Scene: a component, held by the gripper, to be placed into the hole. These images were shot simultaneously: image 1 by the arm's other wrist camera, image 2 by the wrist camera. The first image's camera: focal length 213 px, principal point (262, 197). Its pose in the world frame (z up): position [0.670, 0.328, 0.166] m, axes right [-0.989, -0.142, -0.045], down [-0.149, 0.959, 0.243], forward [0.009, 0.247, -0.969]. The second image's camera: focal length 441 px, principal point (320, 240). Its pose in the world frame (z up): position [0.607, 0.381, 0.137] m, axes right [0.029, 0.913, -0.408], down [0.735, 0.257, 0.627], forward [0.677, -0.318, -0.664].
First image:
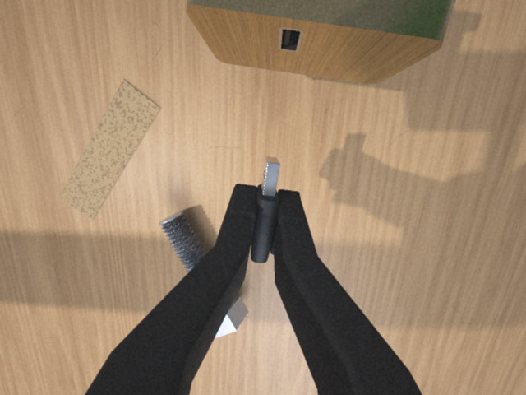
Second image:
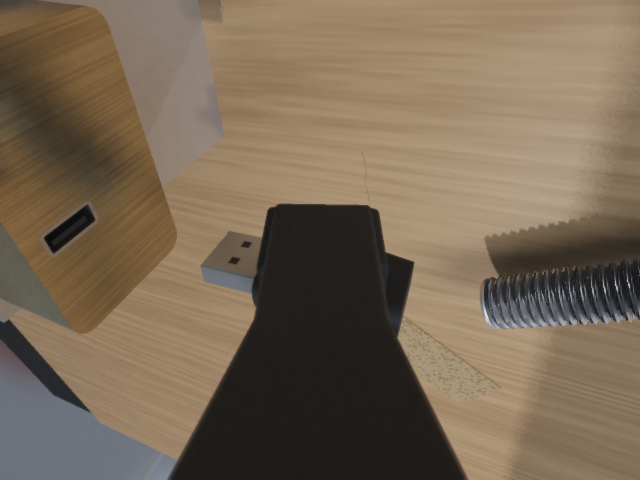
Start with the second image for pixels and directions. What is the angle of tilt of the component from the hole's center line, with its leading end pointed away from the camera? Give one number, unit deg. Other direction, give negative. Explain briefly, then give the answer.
If it were straight, the component would be seen about 59° from end-on
It's seen about 63° from end-on
Its back end leans 63 - 59 = 4° away from the camera, so its leading end points towards the camera
So: -4

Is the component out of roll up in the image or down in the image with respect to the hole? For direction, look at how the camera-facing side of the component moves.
Up

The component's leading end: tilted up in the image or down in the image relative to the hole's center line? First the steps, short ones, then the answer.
Leading end at (216, 255)
30 mm back along its center line: (359, 287)
If it were straight, that would be at (354, 299)
The difference has a component of 13.5 px up in the image
At about 5.43 px/mm, that's 13.5 / 5.43 = 2.5 mm
Its back end leans asin(2.5 / 30) = 5° that way, so its leading end points down in the image
So: Down

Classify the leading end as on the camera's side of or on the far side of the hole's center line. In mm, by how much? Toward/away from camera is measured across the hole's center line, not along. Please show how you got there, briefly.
The second image: leading end at (216, 255), hole at (70, 228)
The first image: leading end at (272, 159), hole at (289, 40)
Let g be the gap along the axis, d the offset away from the second image's camera, and s the offset downward in the second image
s ≈ -4.2 mm
In the second image it looks 26.1 mm out along the axis: 0.68 g + 0.73 d + 0.02 s = 26.1
In the first image it looks 0.2 mm across the axis (right is positive): -0.81 d - 0.59 s = 0.2
Solving: g = 35.5 mm, d = 2.8 mm
So: Far side, 2.8 mm
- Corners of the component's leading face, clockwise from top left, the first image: (265, 155), (277, 157), (280, 163), (267, 162)
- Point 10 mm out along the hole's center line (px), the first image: (284, 77)
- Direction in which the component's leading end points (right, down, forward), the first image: [0.13, -0.93, -0.34]
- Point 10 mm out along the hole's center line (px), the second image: (104, 239)
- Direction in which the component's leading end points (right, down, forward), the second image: [-0.95, -0.19, 0.25]
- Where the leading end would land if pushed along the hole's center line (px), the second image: (87, 214)
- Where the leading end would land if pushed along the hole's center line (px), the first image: (289, 48)
